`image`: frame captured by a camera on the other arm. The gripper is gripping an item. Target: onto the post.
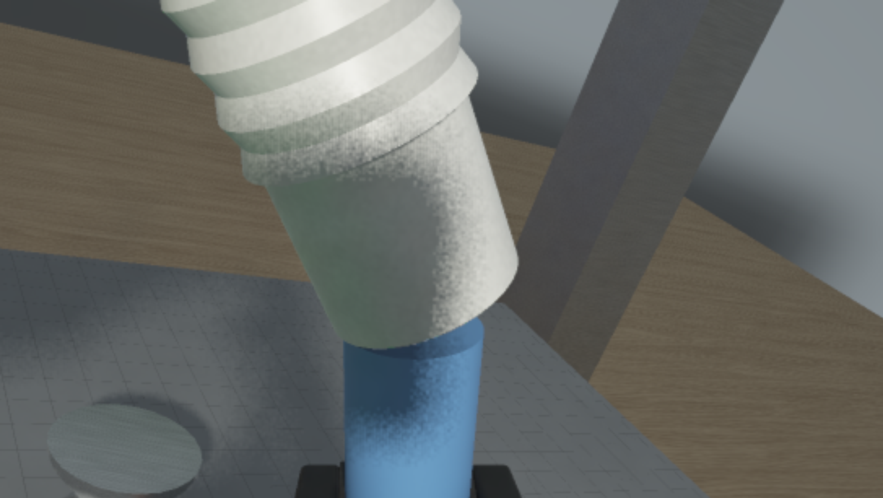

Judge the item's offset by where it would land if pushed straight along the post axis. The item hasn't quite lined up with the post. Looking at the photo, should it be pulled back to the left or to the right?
It should be pulled back to the left.
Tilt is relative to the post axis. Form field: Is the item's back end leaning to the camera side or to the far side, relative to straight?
The back end leans 7° to the camera side.
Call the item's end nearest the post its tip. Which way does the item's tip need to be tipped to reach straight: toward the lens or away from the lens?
Toward the lens, by 7°.
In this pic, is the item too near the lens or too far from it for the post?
Too near
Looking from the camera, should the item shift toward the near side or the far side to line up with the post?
Far side
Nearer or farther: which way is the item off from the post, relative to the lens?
Nearer
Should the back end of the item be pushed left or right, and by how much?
Right, 21°
